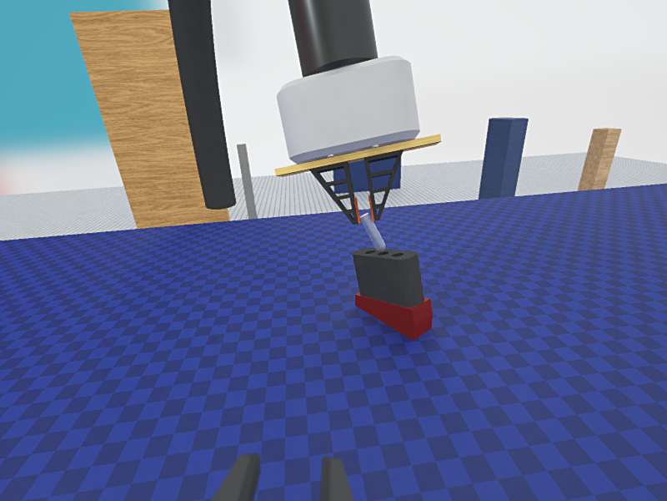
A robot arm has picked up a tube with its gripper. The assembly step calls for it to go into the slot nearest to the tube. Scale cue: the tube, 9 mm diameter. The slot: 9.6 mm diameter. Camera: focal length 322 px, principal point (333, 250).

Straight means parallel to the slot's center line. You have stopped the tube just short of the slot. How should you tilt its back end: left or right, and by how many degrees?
Right, 18°
